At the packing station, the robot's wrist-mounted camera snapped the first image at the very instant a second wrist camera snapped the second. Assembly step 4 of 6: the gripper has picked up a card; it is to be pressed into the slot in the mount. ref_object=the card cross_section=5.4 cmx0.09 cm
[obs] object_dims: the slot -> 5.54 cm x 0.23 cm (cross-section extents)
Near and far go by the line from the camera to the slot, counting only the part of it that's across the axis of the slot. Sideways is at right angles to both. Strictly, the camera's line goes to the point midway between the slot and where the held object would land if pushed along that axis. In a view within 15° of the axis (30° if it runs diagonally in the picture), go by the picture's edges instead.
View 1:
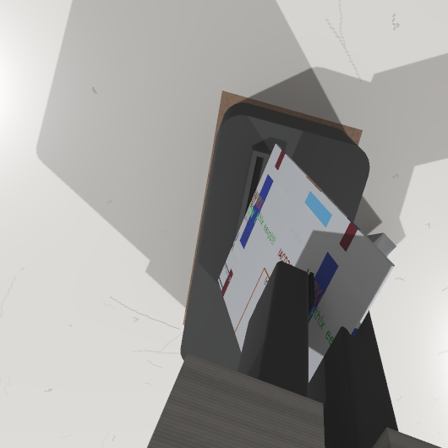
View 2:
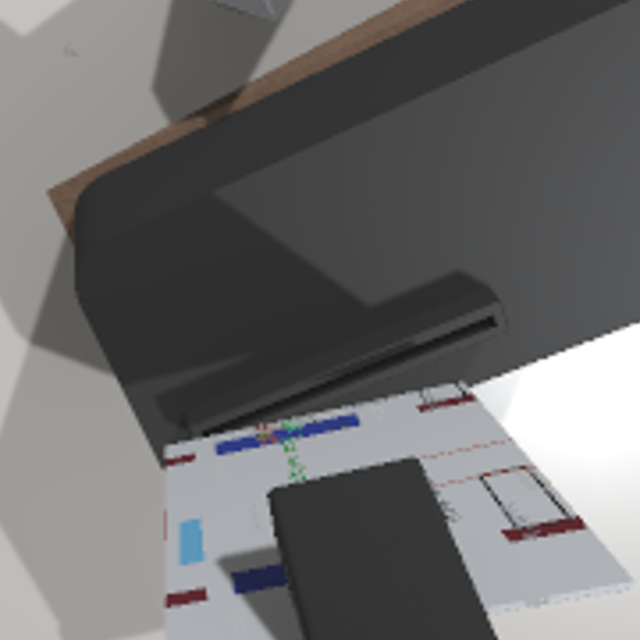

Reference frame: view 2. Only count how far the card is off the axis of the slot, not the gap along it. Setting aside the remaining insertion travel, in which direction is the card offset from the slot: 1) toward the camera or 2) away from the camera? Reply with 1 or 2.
2
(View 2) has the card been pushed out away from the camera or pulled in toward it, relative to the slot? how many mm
pushed out away from the camera, 1.1 mm
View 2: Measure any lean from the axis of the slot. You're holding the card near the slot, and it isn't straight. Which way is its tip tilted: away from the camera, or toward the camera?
away
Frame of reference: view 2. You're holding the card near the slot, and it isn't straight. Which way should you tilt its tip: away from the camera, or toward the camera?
toward
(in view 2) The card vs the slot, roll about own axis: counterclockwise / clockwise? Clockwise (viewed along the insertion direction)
clockwise
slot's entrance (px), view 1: (244, 231)
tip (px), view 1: (246, 216)
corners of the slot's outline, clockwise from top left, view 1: (257, 156), (263, 158), (233, 295), (228, 294)
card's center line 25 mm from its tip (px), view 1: (262, 247)
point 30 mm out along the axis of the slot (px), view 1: (243, 264)
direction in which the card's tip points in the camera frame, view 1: [-0.33, -0.52, 0.78]
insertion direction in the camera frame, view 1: [-0.13, -0.48, 0.87]
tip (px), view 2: (310, 416)
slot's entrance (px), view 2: (343, 381)
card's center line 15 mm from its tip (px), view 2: (320, 442)
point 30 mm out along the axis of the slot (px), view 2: (378, 465)
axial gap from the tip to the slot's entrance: 5.9 mm
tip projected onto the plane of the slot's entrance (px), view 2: (304, 401)
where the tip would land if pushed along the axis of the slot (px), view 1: (246, 210)
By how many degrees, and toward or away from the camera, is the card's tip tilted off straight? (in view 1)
3.3 degrees, toward the camera.
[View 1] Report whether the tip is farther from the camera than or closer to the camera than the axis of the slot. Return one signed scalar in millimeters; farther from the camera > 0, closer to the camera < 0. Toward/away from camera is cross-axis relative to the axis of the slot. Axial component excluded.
-7.8
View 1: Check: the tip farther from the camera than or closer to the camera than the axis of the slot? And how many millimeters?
7.8 mm closer
